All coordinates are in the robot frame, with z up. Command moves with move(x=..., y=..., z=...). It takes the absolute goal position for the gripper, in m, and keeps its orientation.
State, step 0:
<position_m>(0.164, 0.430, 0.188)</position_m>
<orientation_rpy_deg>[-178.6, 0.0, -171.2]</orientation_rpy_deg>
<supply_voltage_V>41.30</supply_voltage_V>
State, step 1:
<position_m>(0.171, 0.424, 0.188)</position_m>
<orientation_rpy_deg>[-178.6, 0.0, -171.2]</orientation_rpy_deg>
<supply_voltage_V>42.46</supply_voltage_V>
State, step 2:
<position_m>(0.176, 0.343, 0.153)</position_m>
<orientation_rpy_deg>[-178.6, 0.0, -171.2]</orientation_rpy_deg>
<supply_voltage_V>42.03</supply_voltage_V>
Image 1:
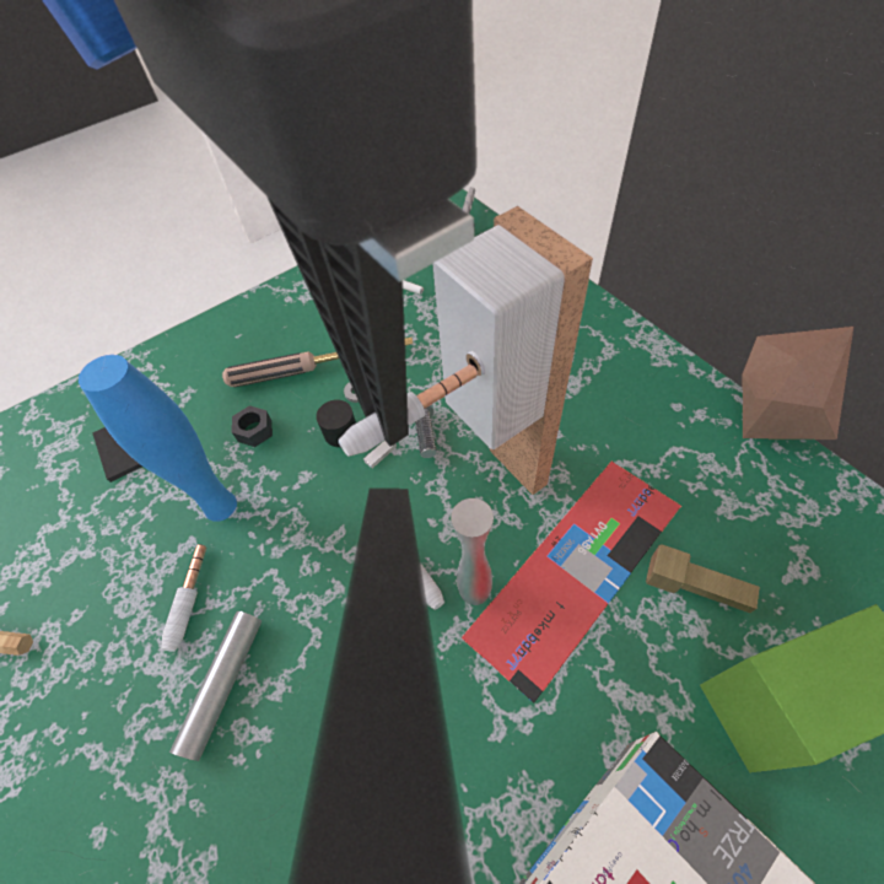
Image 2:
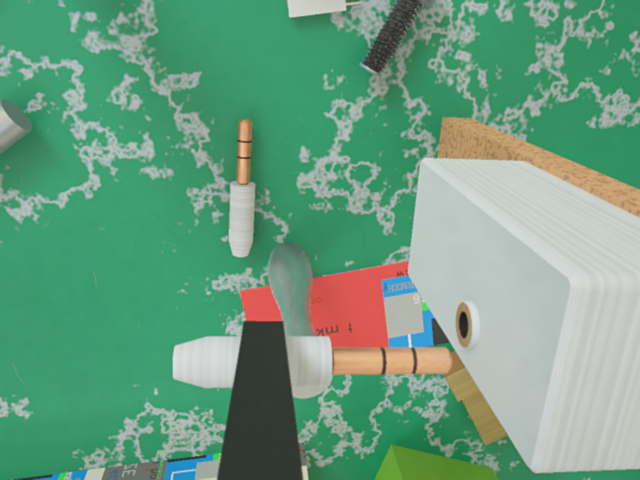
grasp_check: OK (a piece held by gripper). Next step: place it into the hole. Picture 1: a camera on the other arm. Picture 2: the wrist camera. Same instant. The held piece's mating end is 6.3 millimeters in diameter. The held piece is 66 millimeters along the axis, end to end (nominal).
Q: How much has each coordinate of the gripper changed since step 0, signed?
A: (0.012, -0.087, -0.035)

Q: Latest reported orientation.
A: [-178.6, 0.0, -171.2]

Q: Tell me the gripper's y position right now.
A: 0.343
